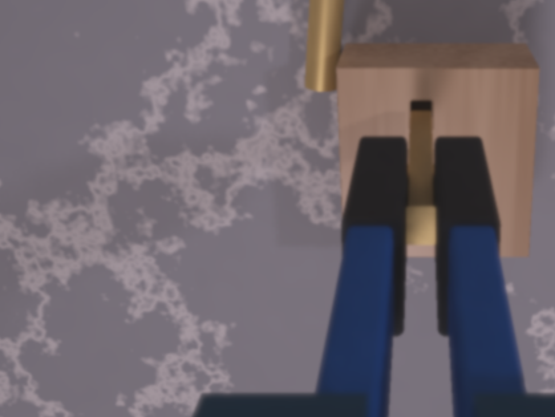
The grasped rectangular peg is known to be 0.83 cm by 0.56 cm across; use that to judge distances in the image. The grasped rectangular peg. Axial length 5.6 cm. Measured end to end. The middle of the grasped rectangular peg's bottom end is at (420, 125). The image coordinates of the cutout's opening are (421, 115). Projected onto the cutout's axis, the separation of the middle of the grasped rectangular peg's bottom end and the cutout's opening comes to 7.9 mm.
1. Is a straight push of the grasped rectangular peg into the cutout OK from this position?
Yes. It's lined up and straight, so guide it straight in.
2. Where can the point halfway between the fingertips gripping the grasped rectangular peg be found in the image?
(420, 185)
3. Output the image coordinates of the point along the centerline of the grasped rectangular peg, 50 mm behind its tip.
(420, 211)
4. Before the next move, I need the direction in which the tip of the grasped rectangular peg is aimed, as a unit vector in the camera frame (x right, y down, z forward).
[0.00, -0.34, 0.94]
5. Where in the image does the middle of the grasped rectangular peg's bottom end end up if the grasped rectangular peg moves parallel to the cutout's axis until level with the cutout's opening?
(420, 115)
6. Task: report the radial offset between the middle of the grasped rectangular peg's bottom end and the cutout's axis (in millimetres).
0.1 mm
